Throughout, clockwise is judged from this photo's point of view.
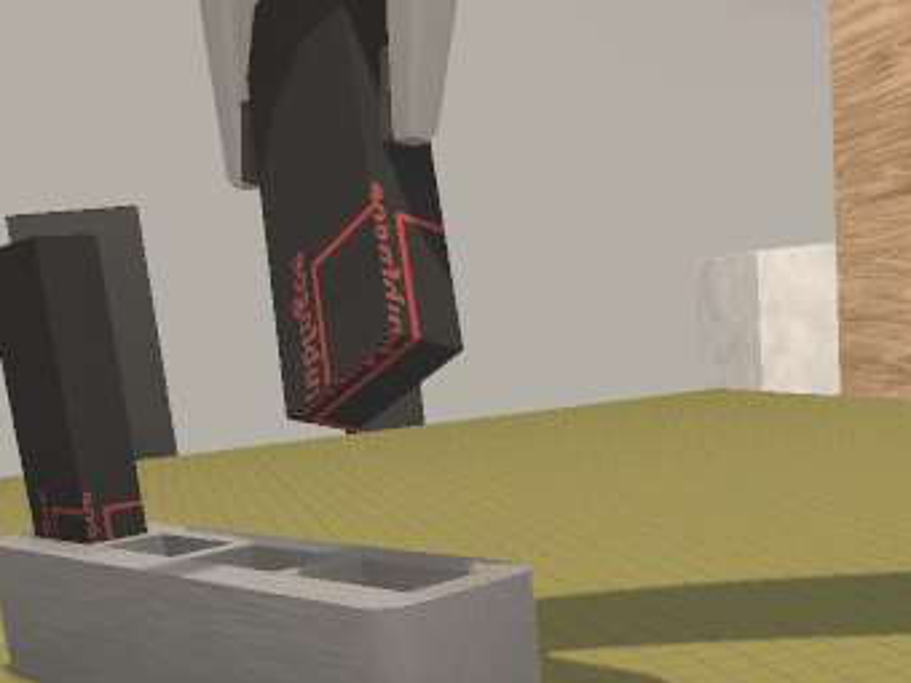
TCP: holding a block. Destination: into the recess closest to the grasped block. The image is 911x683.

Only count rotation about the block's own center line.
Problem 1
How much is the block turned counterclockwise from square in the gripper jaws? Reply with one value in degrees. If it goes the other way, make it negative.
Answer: 4
